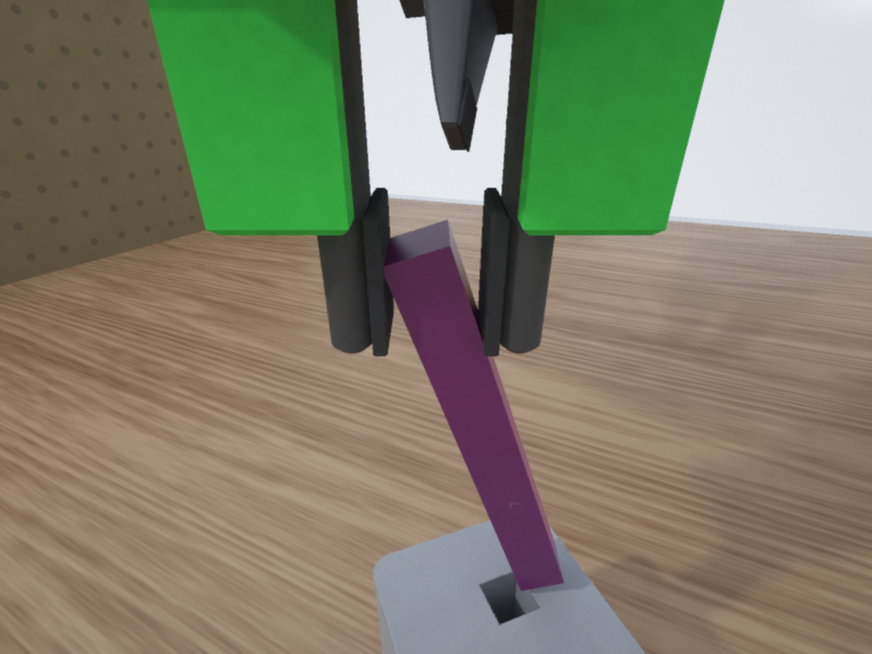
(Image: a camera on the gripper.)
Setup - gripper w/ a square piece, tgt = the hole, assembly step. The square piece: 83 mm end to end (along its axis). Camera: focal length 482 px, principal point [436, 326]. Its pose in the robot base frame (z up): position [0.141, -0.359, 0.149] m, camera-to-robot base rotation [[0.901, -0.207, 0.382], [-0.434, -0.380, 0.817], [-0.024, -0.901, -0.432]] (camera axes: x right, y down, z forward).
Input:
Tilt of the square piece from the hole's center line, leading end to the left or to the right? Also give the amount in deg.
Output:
15 degrees right
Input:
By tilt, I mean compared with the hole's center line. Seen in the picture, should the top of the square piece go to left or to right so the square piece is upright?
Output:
right
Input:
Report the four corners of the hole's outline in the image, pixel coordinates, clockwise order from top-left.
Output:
[479, 584], [517, 569], [540, 607], [499, 624]
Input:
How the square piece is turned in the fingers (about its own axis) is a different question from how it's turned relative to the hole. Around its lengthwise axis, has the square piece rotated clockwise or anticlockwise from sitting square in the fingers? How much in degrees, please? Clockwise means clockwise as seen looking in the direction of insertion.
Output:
0 degrees
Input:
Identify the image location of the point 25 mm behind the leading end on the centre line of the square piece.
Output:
[512, 498]
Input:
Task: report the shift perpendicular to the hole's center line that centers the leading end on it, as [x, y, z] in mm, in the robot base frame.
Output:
[-8.0, -0.5, 0.0]
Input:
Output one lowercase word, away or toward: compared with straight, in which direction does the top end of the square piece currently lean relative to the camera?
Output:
toward
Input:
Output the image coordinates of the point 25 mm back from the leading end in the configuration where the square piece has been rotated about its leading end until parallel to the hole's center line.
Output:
[546, 481]
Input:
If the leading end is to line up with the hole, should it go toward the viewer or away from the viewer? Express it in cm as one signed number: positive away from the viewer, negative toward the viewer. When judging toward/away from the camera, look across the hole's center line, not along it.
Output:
-0.54
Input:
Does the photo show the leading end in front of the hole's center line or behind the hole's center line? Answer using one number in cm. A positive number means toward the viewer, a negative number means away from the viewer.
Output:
-0.54
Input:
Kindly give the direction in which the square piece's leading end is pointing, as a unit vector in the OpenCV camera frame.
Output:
[0.31, 0.80, 0.52]
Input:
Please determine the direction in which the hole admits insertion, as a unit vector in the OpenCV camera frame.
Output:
[0.02, 0.90, 0.43]
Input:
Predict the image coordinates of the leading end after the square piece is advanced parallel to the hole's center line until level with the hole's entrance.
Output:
[537, 579]
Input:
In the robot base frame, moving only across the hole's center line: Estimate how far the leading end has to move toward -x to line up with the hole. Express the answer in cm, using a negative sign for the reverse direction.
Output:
0.80
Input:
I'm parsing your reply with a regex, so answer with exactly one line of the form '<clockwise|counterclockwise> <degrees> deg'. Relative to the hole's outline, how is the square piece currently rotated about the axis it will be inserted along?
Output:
clockwise 22 deg
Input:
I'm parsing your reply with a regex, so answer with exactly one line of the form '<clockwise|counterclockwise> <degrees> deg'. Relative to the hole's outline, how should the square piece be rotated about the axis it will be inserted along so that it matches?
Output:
counterclockwise 22 deg
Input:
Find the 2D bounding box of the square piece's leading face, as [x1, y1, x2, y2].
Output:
[514, 542, 564, 591]
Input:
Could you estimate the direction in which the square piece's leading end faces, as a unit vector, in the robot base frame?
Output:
[0.31, -0.02, -0.95]
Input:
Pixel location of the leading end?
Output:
[538, 566]
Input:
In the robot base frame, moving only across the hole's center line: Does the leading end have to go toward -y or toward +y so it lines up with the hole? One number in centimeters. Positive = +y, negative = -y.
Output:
-0.05
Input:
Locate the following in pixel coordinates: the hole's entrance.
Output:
[509, 595]
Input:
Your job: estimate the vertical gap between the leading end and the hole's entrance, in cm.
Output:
0.44
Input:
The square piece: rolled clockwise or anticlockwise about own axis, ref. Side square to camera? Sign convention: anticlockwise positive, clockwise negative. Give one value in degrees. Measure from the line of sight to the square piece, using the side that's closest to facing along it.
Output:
-10
